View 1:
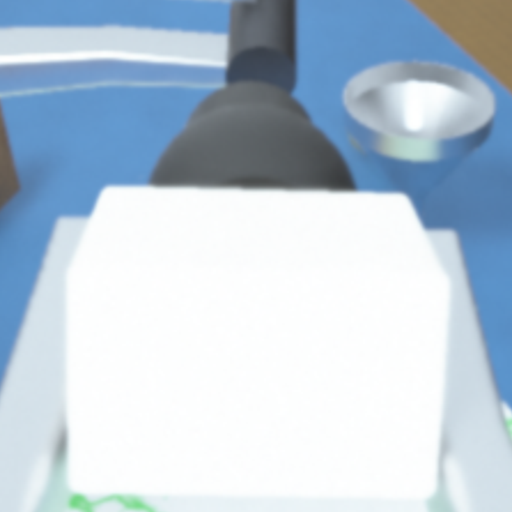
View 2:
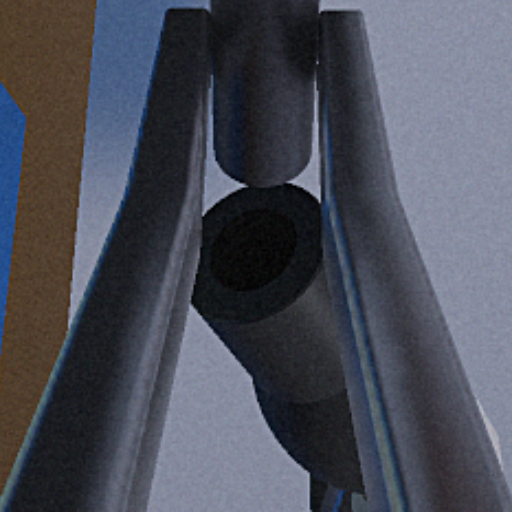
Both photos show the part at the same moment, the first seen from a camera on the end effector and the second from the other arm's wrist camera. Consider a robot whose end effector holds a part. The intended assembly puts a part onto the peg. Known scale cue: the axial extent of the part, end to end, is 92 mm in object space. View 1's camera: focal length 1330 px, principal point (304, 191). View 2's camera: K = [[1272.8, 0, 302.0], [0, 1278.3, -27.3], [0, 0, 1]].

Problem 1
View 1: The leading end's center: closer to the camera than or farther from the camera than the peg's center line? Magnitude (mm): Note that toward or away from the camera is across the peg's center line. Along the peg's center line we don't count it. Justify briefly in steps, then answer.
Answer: View 1: leading end at (250, 149), peg at (261, 77)
View 2: leading end at (252, 248), peg at (262, 147)
Let g be the gap along the axis, d the offset away from view 1's camera, and s the offset to the right in view 1
s ≈ -1.2 mm
In view 1 it looks 10.7 mm out along the axis: 0.53 g + 0.85 d = 10.7
In view 2 it looks 12.8 mm out along the axis: 0.63 g + 0.01 d - 0.77 s = 12.8
Solving: g = 18.8 mm, d = 0.8 mm
So: farther, 0.8 mm
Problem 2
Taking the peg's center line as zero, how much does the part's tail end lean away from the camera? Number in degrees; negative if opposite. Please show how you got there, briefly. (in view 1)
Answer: If it were straight, the part would be seen about 35° from end-on
It's seen about 12° from end-on
Its tail end leans 35 - 12 = 23° closer to the camera, so its leading end points farther from the camera
So: -23
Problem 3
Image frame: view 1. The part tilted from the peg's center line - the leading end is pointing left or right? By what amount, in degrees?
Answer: left, 1°
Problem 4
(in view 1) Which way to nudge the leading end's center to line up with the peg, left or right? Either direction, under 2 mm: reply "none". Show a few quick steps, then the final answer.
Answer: Leading end at (250, 149), peg at (261, 77)
Gap along the axis ≈ 18.6 mm
Pushed straight on, it lands at (253, 83)
Its miss has a component of 7.6 px left
Scale that way ≈ 6.2 px/mm
Offset = 7.6 / 6.2 = 1.2 mm
So: none
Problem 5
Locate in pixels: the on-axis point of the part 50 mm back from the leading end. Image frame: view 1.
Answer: (252, 242)
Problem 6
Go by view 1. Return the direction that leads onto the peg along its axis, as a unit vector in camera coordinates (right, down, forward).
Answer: [-0.01, -0.59, 0.80]
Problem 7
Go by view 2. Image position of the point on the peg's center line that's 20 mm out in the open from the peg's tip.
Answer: (261, 246)
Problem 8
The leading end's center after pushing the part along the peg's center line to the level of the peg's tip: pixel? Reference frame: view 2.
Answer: (253, 155)
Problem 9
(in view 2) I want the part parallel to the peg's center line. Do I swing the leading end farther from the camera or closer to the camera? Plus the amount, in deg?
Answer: farther, 1°
